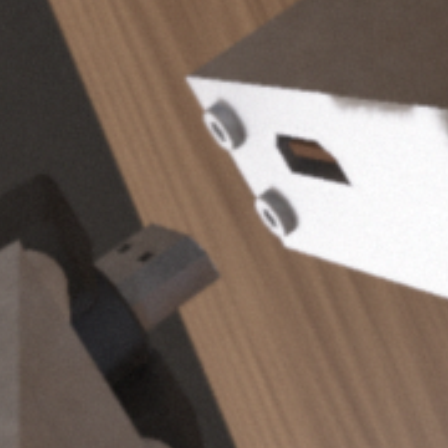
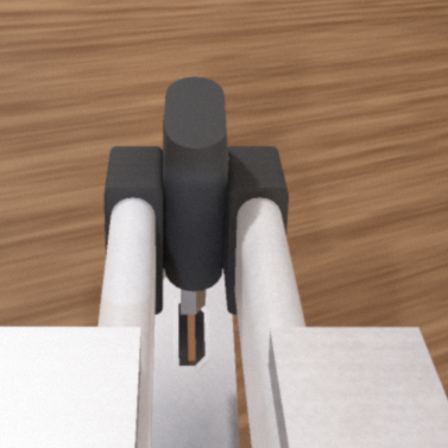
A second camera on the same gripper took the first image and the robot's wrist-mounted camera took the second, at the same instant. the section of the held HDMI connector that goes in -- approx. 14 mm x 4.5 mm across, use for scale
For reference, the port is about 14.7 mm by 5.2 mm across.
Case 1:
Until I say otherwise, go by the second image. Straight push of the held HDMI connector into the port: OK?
Yes. It's lined up and straight, so guide it straight in.
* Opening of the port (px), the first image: (308, 157)
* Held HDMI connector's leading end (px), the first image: (183, 246)
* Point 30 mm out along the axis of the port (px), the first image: (55, 336)
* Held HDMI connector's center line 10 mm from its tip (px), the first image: (98, 307)
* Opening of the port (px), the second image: (191, 333)
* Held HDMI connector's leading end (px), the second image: (192, 284)
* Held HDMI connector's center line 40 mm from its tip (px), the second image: (195, 121)
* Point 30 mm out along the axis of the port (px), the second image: (193, 229)
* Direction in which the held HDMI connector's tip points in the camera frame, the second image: [0.00, 0.75, 0.67]
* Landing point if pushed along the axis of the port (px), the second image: (191, 333)
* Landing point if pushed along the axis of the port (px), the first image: (308, 158)
